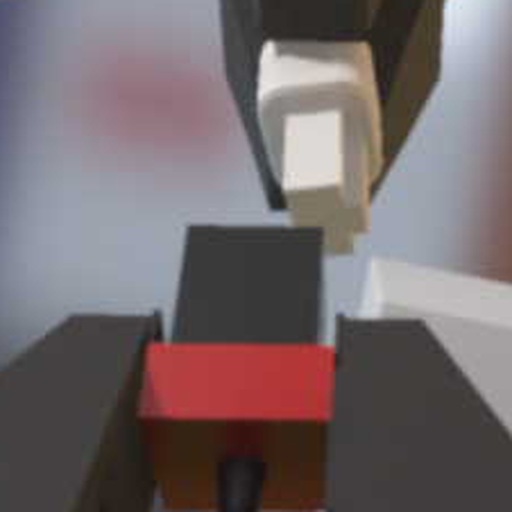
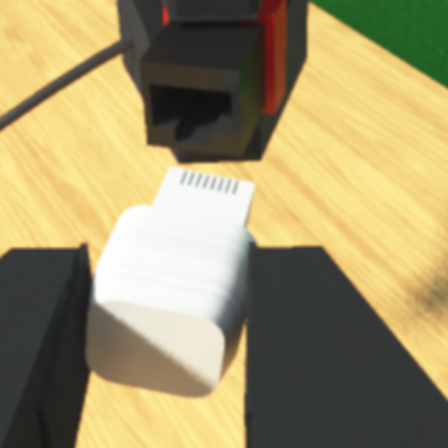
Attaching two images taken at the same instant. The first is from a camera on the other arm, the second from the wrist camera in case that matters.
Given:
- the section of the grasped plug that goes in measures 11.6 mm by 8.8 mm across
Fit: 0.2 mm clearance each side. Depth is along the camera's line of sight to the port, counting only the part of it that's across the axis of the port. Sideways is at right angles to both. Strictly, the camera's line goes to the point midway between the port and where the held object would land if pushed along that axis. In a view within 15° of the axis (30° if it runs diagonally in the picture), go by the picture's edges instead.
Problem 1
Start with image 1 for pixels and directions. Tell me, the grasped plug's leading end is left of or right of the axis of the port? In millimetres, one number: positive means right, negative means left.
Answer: 6.3
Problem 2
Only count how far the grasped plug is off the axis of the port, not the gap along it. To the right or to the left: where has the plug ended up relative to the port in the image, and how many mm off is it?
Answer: To the right, 6.3 mm
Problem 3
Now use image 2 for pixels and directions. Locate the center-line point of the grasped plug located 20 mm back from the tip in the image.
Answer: [178, 282]
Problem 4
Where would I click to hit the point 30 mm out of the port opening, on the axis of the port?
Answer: [119, 230]
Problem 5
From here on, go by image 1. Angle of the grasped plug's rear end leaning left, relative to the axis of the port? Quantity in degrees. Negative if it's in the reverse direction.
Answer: 1.4
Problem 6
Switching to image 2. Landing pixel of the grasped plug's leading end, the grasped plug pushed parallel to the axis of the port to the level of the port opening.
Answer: [232, 149]
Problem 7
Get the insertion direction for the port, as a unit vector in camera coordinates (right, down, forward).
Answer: [0.21, -0.58, 0.79]
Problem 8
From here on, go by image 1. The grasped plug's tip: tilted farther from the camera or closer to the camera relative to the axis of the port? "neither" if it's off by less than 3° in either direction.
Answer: closer
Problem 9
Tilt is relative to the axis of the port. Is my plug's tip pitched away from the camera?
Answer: No.
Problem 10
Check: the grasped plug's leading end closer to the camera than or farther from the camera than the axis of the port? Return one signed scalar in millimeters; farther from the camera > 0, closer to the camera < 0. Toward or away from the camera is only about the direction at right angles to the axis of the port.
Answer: 5.4
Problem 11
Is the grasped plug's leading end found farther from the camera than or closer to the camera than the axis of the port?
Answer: farther
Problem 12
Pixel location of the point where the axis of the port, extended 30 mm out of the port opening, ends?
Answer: [277, 82]
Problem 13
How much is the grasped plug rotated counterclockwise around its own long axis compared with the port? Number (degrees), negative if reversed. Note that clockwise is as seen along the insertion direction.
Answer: -8.0
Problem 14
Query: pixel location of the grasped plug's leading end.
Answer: [320, 224]
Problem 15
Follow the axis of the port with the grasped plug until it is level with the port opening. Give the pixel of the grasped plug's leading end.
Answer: [315, 305]
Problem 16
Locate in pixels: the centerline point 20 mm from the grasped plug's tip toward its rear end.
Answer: [321, 117]
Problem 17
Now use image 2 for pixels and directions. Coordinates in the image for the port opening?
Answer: [191, 109]
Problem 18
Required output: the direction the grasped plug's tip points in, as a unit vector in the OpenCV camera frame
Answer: [0.13, -0.56, 0.82]
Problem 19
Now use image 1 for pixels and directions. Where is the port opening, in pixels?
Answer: [260, 270]
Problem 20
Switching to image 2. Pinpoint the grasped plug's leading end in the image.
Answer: [210, 194]
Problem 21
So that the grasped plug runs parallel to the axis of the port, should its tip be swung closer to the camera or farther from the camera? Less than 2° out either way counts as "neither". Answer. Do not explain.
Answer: closer
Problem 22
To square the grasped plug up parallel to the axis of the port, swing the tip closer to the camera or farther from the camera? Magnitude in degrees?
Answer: 3.8° closer
